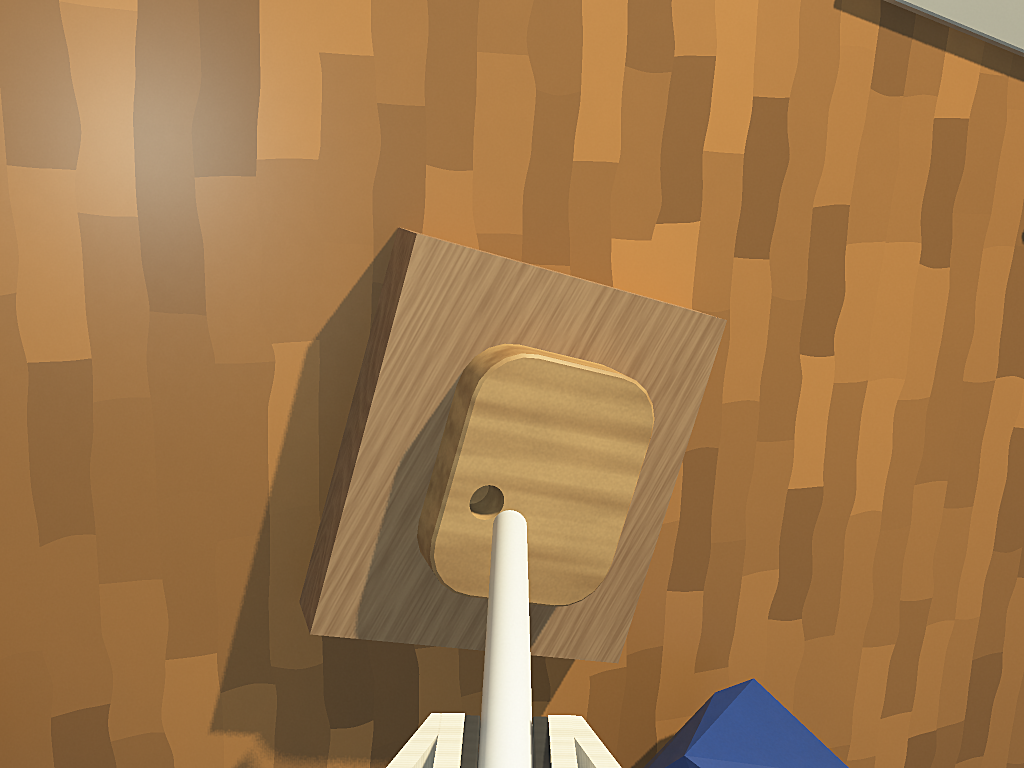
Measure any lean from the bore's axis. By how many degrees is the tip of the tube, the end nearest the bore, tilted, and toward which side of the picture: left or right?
21° to the right

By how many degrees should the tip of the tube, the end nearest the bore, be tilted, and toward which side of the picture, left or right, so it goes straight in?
21° to the left

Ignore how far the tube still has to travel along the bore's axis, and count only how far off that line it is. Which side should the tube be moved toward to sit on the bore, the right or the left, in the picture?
left

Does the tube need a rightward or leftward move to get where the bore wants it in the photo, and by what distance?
Leftward, 1.3 mm

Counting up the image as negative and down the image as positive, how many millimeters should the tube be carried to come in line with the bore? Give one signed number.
-1.5 mm

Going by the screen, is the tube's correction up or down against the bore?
The correction is up on the screen.

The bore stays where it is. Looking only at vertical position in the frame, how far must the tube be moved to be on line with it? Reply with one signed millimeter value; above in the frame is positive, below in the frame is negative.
+1.5 mm
